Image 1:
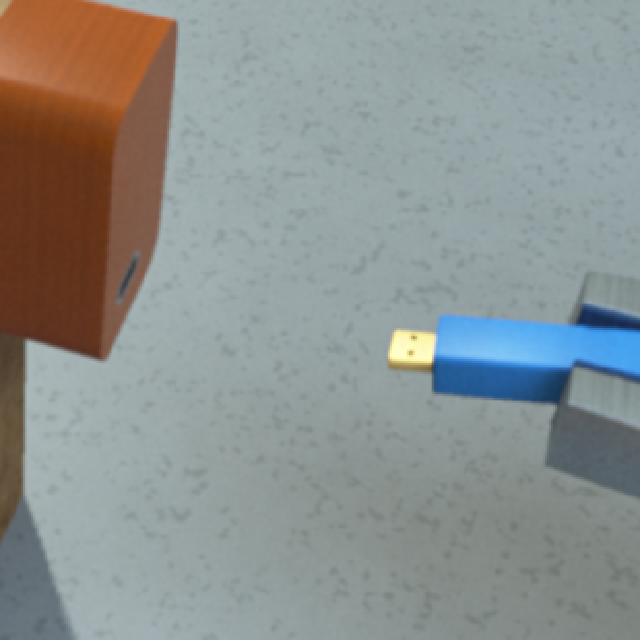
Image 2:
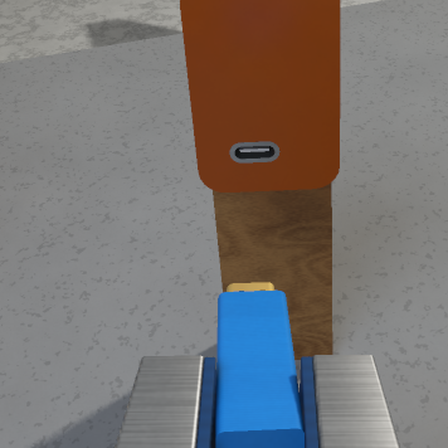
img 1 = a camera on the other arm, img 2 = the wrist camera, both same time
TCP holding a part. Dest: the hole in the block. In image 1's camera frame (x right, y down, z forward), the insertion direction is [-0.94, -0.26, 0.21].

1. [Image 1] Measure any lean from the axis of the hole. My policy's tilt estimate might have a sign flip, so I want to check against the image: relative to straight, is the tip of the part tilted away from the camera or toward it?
The tip is tilted away from the camera.
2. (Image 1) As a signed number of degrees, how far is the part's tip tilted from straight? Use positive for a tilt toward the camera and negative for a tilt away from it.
-5.7°
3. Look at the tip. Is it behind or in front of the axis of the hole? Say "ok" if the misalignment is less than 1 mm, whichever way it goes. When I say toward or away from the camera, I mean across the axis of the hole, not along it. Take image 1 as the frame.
ok
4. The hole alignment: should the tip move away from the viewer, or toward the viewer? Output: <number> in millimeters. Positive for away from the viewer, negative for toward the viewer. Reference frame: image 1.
0.2
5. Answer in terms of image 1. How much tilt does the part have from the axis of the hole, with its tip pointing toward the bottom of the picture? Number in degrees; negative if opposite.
10.0
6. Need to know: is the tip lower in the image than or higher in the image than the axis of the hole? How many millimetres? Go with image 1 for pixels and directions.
0.2 mm lower
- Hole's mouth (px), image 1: (127,277)
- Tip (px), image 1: (391,349)
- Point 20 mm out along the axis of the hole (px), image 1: (245,308)
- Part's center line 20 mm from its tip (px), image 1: (521,361)
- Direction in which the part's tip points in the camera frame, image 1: [-0.95, -0.08, 0.30]
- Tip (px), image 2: (250,288)
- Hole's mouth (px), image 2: (254,152)
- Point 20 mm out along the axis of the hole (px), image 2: (253,205)
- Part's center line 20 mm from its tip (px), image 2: (254,360)
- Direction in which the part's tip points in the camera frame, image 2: [-0.08, -0.31, 0.95]
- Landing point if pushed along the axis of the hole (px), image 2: (253,152)
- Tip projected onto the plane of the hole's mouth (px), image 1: (127,278)
